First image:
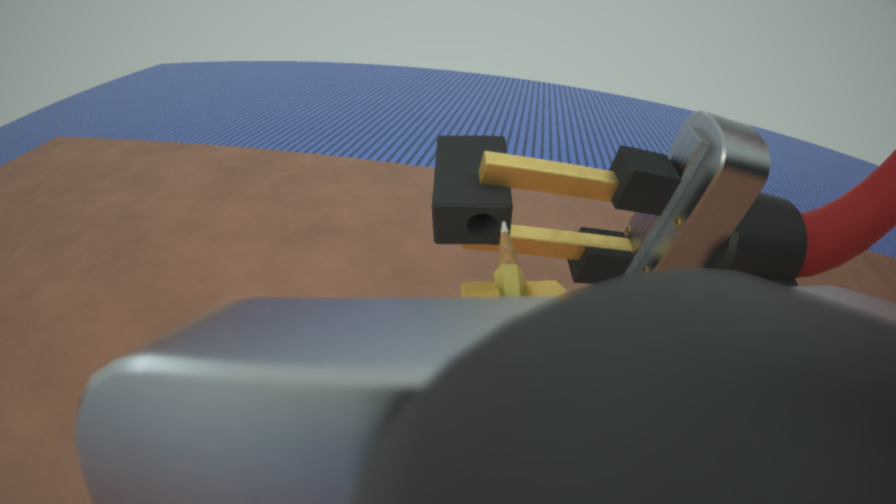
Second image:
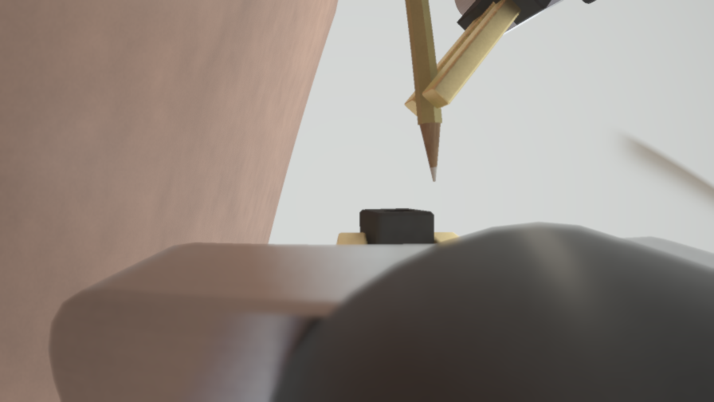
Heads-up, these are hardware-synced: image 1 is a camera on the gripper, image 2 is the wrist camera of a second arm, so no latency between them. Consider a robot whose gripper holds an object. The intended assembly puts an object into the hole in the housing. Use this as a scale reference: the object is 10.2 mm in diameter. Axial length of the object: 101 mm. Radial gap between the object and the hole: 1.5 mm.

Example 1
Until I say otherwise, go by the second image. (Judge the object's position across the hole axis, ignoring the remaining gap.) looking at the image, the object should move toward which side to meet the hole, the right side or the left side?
the left side

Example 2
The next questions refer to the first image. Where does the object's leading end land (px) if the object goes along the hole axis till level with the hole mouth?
(502, 202)

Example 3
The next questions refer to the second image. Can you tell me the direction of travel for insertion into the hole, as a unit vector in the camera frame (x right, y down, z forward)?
[0.01, 1.00, 0.04]

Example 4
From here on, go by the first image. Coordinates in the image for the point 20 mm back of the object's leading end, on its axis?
(507, 264)

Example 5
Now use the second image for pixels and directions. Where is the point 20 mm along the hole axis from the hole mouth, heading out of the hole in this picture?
(398, 162)

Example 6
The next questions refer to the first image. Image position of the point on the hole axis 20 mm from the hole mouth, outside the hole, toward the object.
(483, 261)

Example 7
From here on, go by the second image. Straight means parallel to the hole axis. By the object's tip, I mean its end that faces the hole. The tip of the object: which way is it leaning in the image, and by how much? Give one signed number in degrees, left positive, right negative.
-3°

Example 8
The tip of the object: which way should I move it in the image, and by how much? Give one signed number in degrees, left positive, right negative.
3°

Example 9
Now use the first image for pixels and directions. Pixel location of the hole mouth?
(482, 225)

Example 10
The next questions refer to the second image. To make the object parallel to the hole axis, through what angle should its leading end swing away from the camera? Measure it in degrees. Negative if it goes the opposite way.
-3

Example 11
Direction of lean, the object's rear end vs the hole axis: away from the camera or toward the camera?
Toward

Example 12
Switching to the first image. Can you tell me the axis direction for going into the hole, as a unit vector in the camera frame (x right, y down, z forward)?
[0.03, -0.73, 0.68]

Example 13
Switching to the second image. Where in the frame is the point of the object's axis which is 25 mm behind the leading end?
(429, 120)

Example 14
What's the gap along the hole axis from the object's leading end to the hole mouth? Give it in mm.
11.7 mm

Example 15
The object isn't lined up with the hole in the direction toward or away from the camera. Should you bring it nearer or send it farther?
Farther

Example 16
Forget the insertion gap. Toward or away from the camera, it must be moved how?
Away from the camera

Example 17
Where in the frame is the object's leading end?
(434, 181)

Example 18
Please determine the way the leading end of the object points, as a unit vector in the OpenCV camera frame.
[0.07, 0.99, 0.07]

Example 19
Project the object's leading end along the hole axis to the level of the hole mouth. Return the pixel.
(434, 210)

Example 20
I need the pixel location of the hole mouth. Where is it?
(399, 210)

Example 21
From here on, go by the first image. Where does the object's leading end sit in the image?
(503, 222)

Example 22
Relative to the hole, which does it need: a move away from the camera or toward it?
away

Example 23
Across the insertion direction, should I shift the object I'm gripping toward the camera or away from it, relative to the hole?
I should shift it away from the camera.
